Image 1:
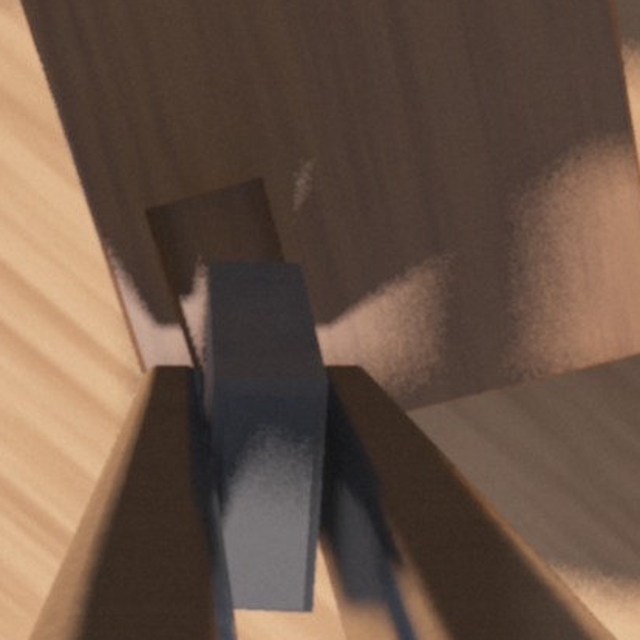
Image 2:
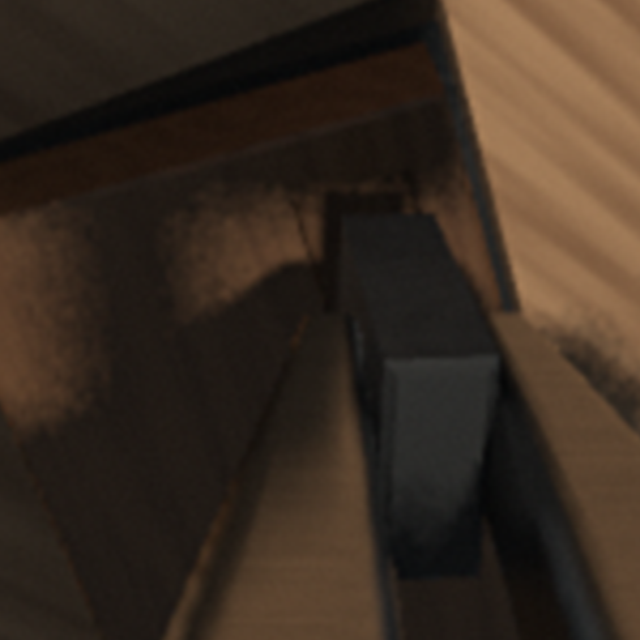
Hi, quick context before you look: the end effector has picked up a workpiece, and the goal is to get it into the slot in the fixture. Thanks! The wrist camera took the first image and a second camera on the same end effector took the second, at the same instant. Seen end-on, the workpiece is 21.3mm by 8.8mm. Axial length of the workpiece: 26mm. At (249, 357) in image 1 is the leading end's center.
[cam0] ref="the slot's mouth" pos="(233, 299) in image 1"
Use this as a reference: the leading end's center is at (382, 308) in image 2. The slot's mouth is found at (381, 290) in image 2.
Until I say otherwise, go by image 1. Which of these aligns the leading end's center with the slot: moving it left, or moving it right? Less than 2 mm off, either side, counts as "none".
none
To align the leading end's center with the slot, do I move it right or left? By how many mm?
0 mm
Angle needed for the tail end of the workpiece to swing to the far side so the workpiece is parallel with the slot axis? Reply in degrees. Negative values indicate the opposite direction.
3
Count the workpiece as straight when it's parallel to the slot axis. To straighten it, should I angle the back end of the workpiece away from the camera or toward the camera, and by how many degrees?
Away from the camera, 3 degrees
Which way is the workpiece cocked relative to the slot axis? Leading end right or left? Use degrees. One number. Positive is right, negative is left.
3
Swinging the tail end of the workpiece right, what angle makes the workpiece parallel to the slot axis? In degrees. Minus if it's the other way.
3
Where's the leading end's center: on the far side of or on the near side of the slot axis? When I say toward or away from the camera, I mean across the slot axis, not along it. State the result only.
far side
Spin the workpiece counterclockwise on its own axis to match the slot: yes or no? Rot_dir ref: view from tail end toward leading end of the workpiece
yes
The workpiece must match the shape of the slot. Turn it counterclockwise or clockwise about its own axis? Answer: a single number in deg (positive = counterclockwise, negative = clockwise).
17
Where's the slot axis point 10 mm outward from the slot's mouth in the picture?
(244, 343)
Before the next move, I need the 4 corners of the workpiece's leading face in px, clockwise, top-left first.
(217, 266), (289, 268), (280, 444), (211, 442)
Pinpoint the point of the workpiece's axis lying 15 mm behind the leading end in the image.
(257, 433)
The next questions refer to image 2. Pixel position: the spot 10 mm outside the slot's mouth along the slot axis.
(391, 338)
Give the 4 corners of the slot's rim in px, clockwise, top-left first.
(290, 201), (409, 168), (467, 374), (355, 403)
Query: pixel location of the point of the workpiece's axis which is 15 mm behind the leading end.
(410, 397)
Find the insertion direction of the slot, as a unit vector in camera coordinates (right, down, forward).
[0.00, -0.35, 0.94]
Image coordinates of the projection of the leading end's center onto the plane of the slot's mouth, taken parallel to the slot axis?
(374, 269)
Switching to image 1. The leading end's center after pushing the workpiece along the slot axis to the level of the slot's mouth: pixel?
(240, 320)
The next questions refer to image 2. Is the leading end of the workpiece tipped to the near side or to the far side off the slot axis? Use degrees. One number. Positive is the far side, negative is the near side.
-3
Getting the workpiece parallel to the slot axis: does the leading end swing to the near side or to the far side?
far side
